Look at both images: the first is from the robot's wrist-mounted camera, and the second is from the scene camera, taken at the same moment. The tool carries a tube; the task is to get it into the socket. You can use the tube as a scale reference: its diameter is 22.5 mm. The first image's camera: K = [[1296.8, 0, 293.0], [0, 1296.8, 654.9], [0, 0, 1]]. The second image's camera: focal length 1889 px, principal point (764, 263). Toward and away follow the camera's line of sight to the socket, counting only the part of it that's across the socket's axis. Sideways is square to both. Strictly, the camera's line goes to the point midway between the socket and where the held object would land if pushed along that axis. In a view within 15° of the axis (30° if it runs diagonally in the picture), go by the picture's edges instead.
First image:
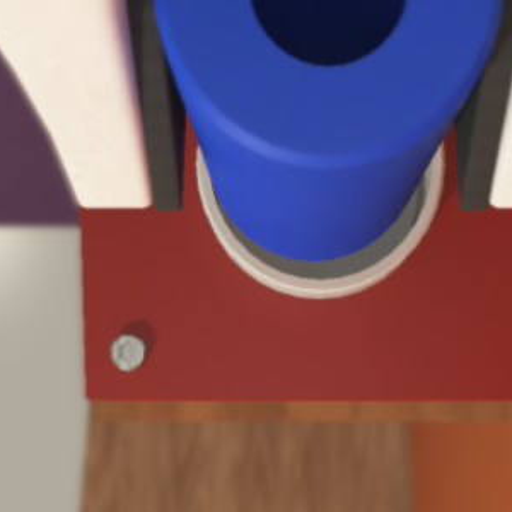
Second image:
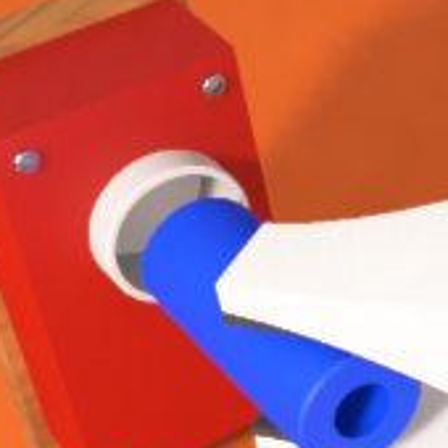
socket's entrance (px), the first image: (320, 164)
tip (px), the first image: (314, 149)
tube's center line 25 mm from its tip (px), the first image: (319, 92)
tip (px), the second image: (201, 253)
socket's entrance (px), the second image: (180, 236)
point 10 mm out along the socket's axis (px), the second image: (207, 261)
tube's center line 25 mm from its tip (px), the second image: (271, 321)
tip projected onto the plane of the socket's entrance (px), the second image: (179, 232)
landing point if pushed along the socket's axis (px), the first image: (313, 164)
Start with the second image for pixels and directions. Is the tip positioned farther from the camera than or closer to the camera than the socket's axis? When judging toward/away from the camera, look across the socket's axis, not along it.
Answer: closer
